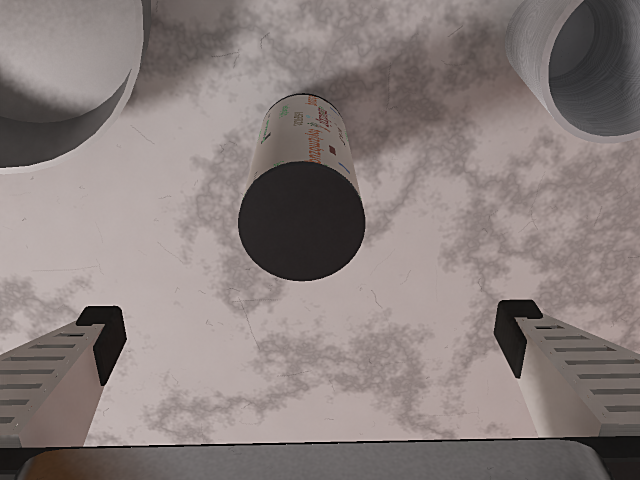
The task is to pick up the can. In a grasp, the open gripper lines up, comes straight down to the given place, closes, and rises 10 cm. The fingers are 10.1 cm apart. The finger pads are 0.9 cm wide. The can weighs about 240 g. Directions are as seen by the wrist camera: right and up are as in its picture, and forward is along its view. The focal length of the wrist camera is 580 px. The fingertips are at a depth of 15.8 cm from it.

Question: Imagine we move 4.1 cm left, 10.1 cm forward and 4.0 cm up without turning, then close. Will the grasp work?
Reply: No

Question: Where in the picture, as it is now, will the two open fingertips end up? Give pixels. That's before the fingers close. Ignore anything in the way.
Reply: [108, 201] and [335, 198]

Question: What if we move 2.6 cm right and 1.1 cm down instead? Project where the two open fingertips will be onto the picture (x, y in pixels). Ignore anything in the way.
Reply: [219, 362] and [589, 356]

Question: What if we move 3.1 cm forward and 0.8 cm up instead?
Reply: [156, 286] and [466, 281]

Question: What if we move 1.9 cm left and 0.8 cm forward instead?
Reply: [66, 319] and [420, 314]

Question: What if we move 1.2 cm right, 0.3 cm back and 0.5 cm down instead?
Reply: [167, 344] and [544, 338]

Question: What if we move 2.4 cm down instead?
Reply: [124, 412] and [495, 406]

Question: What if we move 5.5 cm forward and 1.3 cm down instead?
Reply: [175, 338] and [450, 333]

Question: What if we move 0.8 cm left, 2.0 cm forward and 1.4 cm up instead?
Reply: [119, 269] and [448, 264]
